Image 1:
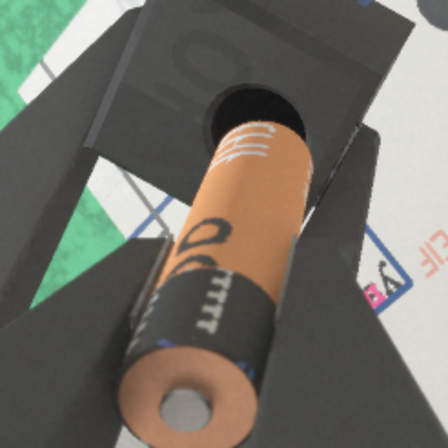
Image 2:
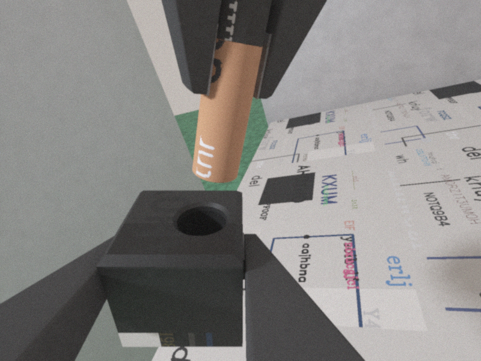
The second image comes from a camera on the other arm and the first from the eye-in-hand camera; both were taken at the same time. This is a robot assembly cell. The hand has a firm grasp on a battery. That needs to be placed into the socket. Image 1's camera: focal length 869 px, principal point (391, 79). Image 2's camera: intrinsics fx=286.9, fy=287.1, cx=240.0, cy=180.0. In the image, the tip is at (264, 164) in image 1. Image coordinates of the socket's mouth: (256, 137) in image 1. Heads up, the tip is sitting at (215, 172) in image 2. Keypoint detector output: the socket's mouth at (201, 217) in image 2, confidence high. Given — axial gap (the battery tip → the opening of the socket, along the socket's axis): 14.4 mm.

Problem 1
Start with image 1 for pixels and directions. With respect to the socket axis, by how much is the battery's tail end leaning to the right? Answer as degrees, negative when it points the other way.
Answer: +9
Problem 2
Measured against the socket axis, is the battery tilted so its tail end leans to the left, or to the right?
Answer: right
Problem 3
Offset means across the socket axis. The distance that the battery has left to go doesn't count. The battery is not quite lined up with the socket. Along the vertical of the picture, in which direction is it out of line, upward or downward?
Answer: Upward
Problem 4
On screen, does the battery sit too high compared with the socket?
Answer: Yes
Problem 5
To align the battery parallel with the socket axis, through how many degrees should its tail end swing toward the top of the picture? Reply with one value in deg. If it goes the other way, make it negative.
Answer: +4
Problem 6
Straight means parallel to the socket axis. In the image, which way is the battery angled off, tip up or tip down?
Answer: Tip up
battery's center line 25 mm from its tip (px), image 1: (234, 257)
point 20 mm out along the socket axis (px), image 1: (211, 186)
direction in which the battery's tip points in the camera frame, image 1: [0.01, -0.36, 0.93]
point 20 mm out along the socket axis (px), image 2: (197, 162)
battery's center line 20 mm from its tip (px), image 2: (224, 110)
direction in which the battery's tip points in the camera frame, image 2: [-0.18, 0.87, 0.46]
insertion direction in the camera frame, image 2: [0.00, 0.88, 0.48]
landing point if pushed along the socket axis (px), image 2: (216, 210)
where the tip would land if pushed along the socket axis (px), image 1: (291, 130)
